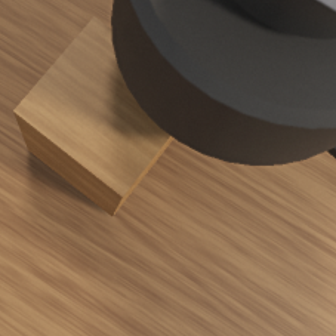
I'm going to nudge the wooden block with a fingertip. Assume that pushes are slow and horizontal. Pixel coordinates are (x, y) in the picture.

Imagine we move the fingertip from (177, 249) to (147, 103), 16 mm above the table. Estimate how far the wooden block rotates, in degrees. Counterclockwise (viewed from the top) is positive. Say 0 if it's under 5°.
34

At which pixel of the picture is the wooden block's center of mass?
(104, 126)

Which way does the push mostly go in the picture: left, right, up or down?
up
